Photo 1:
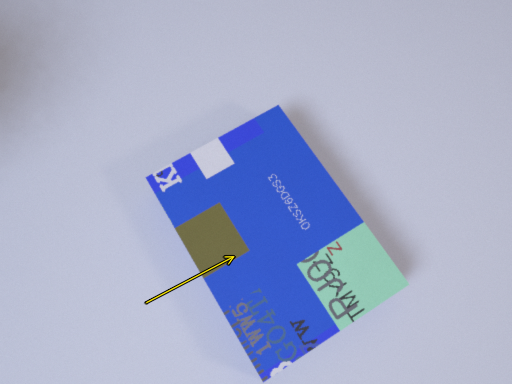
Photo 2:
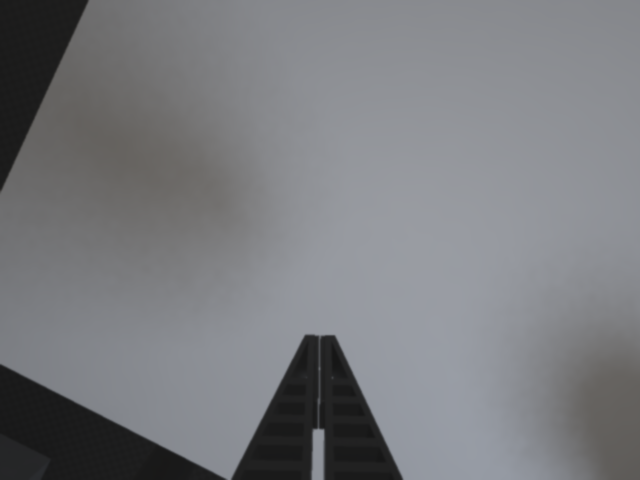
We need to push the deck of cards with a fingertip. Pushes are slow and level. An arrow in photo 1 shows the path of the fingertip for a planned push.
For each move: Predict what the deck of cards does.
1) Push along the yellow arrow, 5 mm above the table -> It slides along with almost no turn.
